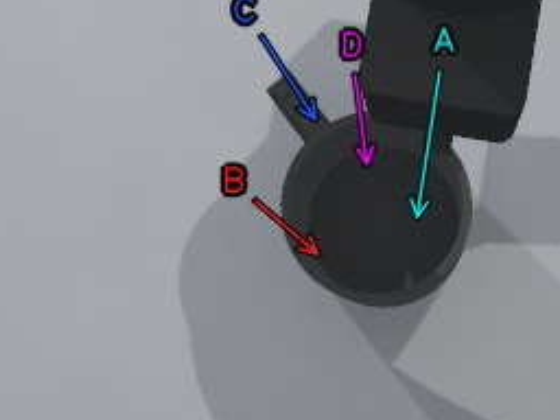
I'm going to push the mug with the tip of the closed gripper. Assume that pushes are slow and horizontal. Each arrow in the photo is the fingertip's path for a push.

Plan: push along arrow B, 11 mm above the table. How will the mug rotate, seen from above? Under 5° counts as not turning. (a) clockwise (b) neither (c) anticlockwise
c
